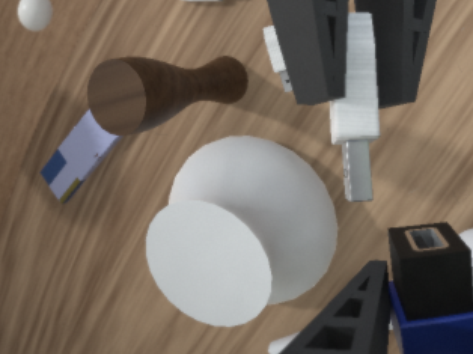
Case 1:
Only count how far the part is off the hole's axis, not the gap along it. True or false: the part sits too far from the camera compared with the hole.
True

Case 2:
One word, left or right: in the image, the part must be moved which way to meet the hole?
right

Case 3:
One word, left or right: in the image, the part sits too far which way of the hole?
left

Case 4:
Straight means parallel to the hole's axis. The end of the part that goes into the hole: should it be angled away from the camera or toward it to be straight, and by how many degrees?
Away from the camera, 10°

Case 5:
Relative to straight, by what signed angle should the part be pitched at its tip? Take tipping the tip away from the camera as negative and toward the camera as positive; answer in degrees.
-10°
